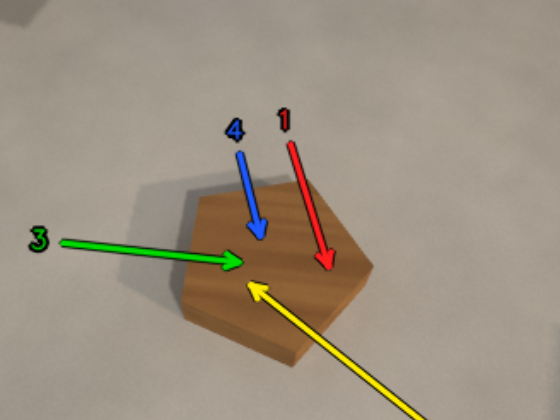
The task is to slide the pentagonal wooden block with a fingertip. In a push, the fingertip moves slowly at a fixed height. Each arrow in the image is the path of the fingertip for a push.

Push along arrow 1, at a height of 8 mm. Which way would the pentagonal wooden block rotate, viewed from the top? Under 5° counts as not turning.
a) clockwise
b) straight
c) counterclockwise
a
